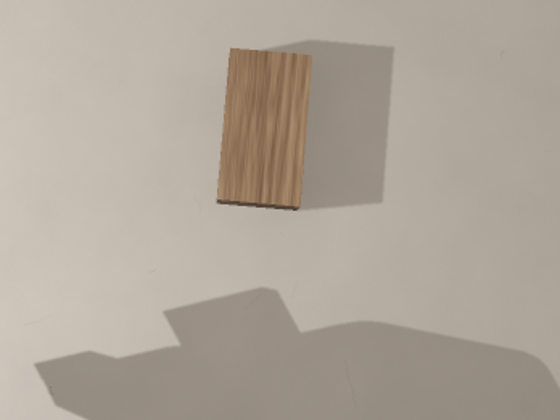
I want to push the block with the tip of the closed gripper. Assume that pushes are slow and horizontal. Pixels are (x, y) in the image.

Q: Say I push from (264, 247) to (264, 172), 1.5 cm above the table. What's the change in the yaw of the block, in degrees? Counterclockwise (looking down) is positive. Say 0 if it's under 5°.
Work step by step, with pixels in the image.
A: In the image, it goes mostly up.
The center of mass is at (263, 130).
The push's line passes through the center of mass.
Pushing up, through the center of mass, slides it with almost no turn.
Answer: 0
